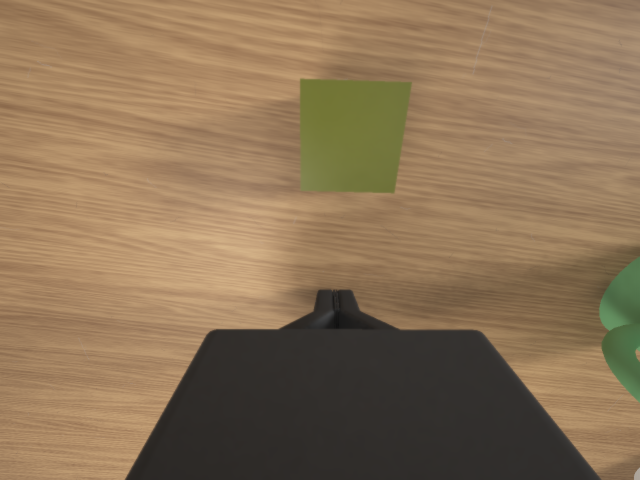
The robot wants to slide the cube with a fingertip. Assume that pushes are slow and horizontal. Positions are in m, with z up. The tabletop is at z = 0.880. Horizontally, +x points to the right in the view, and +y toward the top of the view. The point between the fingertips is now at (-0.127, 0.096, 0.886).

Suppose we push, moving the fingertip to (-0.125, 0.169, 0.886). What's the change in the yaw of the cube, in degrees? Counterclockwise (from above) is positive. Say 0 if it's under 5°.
0

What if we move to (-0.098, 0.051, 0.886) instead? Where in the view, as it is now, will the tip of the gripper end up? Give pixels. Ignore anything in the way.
(378, 360)

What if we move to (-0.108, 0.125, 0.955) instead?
(432, 397)

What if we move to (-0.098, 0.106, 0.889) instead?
(391, 291)
